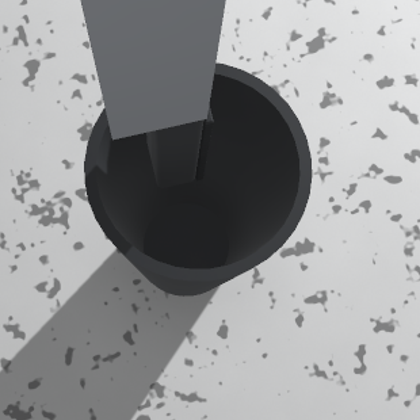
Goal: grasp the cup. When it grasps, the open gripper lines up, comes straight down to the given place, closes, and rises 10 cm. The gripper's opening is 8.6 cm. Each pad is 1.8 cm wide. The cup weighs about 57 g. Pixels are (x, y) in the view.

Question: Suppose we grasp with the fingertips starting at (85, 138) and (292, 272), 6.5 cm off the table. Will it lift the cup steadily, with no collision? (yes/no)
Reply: yes
